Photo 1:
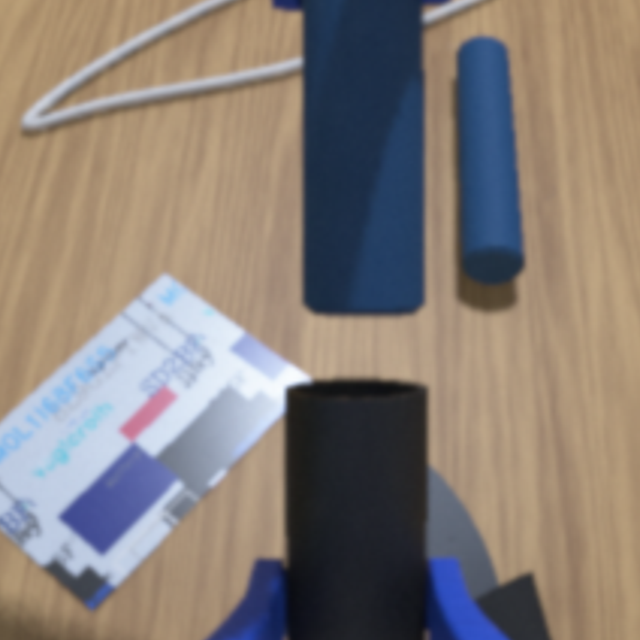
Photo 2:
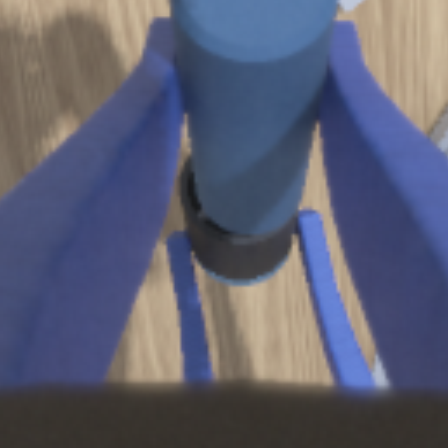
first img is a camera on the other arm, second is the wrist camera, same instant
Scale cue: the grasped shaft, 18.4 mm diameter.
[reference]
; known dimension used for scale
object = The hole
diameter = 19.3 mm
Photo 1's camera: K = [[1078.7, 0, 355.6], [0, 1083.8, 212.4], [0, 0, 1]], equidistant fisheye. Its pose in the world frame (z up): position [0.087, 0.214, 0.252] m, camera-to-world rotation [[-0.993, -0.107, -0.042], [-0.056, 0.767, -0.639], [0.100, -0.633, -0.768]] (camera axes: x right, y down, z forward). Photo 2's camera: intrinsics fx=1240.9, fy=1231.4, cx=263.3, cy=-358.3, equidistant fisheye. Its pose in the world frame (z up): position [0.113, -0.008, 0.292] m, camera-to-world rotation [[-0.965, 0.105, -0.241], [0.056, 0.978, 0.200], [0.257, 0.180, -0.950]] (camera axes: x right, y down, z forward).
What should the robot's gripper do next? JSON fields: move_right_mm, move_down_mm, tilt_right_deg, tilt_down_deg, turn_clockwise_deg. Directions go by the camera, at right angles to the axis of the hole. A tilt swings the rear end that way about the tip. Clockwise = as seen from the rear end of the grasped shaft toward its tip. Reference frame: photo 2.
{"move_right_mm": -1.7, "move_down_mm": -2.8, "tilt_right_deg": 0, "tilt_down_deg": 0, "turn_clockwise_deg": 0}
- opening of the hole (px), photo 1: [356, 388]
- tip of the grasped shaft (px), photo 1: [363, 313]
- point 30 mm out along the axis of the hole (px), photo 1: [356, 190]
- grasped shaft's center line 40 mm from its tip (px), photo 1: [363, 44]
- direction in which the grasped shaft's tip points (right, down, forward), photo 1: [0.00, 1.00, -0.01]
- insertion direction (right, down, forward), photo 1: [0.00, 1.00, -0.01]
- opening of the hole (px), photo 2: [240, 186]
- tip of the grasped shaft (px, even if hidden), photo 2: [250, 185]
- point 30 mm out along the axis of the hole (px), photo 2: [240, 142]
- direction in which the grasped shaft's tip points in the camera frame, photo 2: [-0.01, 0.63, 0.77]
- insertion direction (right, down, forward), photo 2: [-0.01, 0.63, 0.77]
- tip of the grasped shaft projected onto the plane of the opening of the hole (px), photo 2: [249, 200]
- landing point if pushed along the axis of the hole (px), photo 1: [363, 391]
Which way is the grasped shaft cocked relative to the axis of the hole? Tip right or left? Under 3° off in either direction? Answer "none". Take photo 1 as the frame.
none
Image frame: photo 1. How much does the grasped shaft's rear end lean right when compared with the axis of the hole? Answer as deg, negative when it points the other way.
0
